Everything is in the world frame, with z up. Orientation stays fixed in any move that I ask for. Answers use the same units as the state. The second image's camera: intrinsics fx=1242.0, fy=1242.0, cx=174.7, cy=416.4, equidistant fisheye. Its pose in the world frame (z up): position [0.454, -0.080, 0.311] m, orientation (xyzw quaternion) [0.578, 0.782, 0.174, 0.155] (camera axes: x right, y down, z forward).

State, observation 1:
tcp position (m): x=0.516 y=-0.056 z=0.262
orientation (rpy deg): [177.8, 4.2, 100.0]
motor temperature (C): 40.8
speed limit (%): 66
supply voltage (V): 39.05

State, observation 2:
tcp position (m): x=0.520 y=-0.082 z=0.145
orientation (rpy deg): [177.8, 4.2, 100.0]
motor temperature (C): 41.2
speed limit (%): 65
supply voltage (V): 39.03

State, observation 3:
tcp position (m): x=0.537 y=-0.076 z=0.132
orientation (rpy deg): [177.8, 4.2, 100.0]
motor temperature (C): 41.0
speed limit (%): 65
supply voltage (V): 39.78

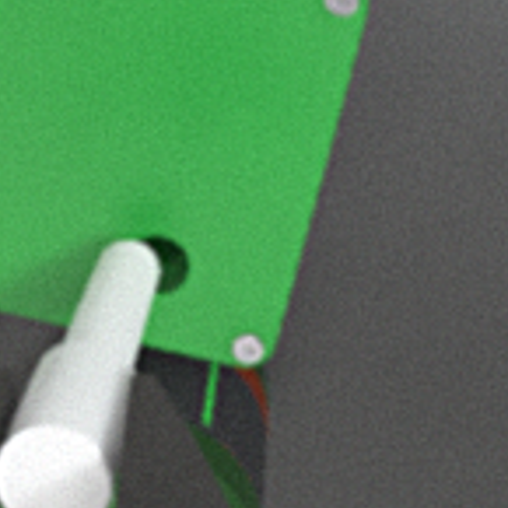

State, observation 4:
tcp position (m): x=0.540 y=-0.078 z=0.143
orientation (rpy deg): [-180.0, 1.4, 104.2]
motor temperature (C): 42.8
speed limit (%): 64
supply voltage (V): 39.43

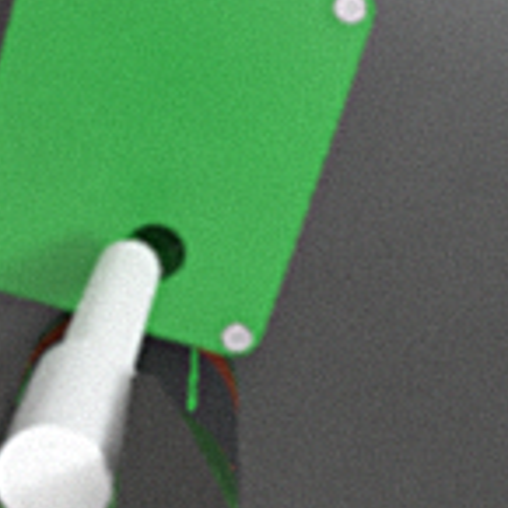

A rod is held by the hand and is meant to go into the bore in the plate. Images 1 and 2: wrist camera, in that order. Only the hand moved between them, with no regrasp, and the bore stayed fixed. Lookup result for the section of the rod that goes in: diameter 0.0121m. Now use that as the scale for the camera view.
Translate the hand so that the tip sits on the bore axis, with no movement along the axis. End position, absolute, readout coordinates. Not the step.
x=0.544 y=-0.073 z=0.143
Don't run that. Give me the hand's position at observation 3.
x=0.537 y=-0.076 z=0.132
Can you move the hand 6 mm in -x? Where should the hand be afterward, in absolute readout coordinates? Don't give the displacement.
x=0.534 y=-0.078 z=0.143
